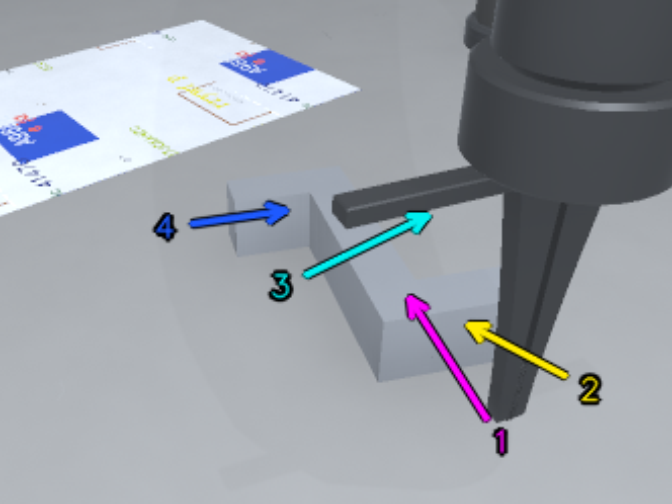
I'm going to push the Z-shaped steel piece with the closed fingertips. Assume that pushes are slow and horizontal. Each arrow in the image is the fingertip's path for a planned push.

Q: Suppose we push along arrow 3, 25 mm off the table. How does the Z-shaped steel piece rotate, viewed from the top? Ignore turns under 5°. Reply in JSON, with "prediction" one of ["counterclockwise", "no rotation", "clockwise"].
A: {"prediction": "counterclockwise"}
